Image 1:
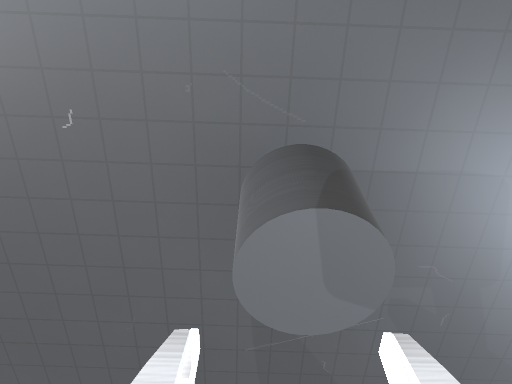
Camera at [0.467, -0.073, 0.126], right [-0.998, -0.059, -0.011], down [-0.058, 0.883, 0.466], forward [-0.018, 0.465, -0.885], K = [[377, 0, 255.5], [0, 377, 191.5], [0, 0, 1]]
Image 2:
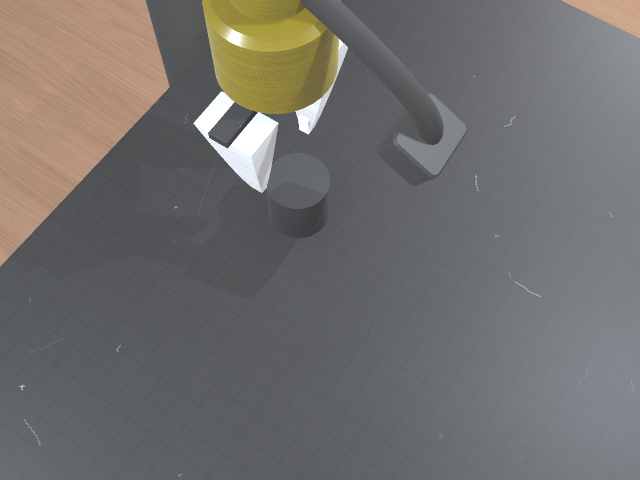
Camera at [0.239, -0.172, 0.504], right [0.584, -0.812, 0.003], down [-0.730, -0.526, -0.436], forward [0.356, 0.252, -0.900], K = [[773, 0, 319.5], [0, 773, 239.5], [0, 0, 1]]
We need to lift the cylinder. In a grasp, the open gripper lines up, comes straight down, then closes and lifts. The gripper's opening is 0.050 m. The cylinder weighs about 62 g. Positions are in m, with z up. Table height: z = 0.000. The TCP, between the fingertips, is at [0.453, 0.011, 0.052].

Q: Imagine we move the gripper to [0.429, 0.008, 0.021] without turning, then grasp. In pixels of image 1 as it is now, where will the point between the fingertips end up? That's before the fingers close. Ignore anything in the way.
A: [355, 263]

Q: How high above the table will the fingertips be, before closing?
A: 0.021 m

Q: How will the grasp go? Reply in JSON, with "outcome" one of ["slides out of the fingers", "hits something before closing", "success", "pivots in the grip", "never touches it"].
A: {"outcome": "hits something before closing"}

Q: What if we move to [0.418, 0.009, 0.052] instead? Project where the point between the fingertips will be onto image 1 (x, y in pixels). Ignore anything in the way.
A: [419, 339]

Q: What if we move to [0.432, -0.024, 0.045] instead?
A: [386, 223]

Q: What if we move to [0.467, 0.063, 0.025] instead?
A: [237, 372]
